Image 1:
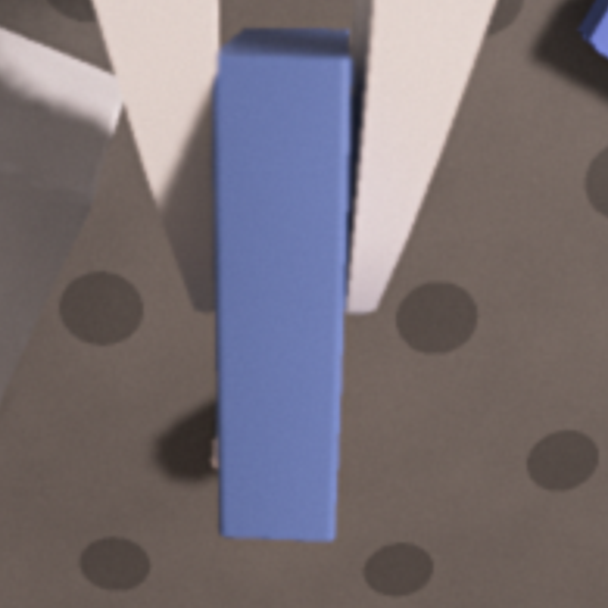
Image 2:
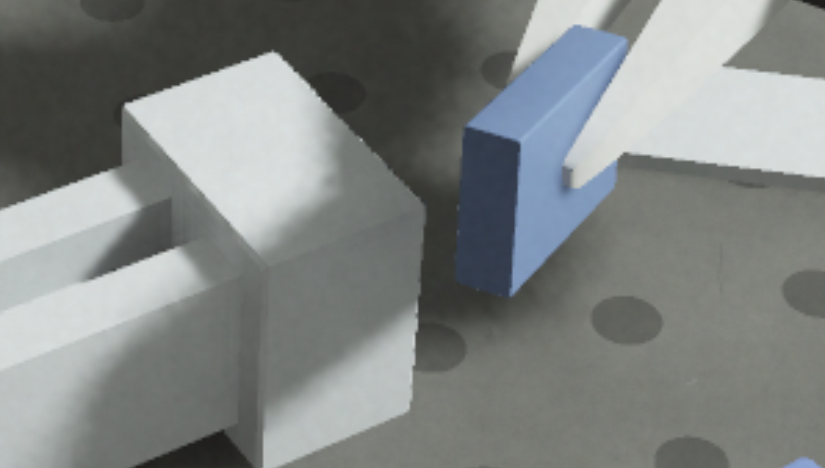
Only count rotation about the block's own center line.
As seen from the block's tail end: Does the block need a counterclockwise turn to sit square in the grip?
Yes
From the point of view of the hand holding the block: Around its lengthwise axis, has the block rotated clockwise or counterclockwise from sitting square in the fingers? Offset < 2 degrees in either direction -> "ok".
Clockwise
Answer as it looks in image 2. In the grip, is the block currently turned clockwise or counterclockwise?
Counterclockwise
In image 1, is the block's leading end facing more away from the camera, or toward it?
Away
